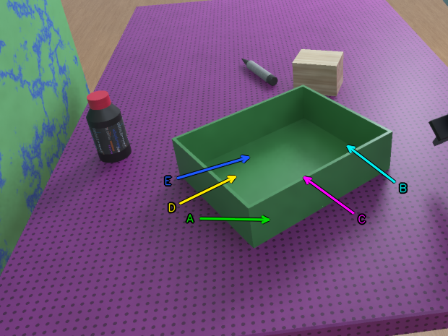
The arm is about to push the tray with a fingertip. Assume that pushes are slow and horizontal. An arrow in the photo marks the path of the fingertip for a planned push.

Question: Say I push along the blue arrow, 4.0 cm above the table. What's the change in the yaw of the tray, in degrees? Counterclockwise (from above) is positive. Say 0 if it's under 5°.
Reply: 0
